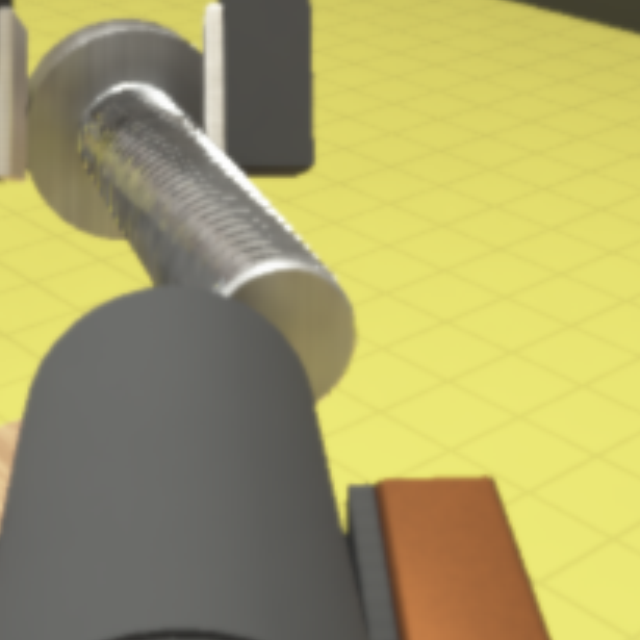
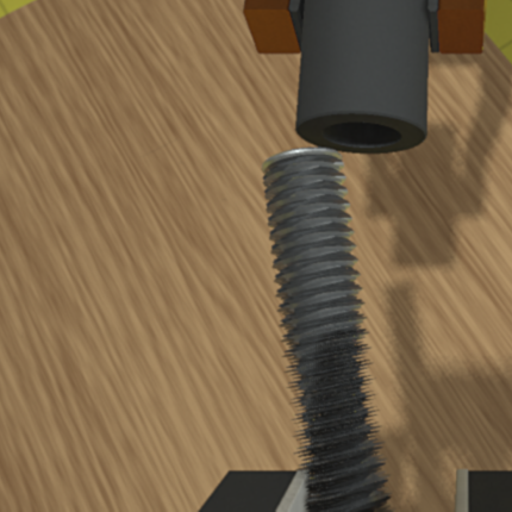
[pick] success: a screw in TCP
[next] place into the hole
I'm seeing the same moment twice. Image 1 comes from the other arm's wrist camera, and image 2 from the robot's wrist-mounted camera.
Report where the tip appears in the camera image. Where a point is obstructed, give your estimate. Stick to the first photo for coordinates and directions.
(281,342)

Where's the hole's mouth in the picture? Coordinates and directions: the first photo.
(170,426)

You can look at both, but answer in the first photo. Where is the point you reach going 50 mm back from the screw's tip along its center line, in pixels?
(176,196)

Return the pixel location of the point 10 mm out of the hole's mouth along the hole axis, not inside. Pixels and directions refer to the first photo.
(170,383)

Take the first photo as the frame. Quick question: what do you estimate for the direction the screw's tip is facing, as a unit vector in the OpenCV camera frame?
[0.26, 0.10, -0.96]

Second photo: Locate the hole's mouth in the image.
(361,135)

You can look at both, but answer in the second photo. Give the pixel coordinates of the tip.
(302,160)

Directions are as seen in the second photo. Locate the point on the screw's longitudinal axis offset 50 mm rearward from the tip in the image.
(337,431)

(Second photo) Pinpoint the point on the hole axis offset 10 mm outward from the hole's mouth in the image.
(359,183)

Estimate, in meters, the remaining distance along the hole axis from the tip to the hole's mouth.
0.007 m

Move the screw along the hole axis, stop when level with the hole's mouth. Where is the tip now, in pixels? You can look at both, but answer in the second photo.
(304,127)

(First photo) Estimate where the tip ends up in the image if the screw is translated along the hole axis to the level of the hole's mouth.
(286,369)

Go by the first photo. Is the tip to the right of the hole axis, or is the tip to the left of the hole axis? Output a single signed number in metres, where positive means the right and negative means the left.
0.011

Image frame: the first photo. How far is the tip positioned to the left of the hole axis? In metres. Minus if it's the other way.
-0.011

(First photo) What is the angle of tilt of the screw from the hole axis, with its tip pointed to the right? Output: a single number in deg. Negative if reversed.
11.0

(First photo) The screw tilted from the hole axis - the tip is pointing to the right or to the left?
Right

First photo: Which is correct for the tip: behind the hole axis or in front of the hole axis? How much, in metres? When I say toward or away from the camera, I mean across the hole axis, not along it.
In front, 0.004 m

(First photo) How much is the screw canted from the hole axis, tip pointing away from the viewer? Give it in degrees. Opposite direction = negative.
1.1

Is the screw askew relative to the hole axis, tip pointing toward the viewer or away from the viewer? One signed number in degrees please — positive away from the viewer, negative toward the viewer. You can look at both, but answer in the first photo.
1.1

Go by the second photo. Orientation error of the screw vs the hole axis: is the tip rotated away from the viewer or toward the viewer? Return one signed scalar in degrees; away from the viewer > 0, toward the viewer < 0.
2.3

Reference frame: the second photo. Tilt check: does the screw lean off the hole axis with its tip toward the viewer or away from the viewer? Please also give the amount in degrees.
Away, 2.3°
